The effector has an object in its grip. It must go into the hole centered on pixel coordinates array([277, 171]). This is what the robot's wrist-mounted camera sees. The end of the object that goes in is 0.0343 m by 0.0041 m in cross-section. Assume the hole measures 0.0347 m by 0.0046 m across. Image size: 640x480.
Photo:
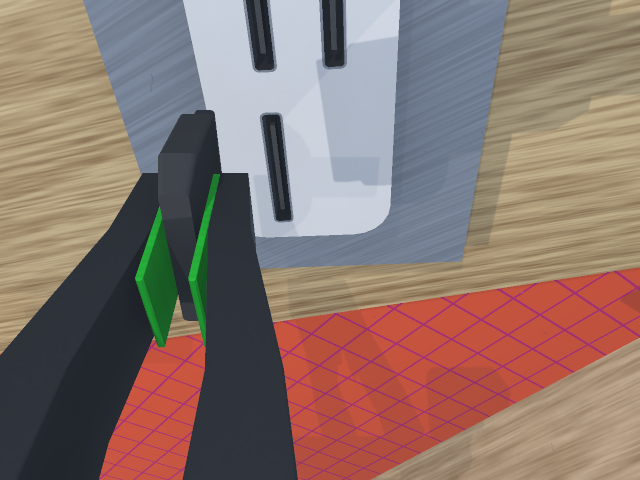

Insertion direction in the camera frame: [0.00, -0.68, 0.73]
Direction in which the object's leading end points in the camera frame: [0.02, -0.60, 0.80]
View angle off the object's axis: 32.9°
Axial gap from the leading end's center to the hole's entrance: 21.1 mm
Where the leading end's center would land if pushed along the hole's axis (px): (225, 131)
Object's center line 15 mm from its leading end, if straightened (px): (203, 225)
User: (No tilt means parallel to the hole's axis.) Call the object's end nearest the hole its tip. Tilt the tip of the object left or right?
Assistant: Left
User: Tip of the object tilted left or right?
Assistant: Right
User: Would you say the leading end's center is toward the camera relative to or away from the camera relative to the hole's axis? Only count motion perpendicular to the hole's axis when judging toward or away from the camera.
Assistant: Toward
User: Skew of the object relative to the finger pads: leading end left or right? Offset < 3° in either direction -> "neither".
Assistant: neither
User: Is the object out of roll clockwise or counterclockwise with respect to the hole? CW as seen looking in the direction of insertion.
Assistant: Clockwise
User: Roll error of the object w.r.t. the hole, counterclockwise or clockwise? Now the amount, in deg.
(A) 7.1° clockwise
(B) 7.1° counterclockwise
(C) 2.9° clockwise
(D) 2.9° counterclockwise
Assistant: C
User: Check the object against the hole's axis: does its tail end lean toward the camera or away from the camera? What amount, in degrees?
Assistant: Toward, 5.6°
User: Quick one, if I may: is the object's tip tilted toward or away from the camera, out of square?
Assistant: Away
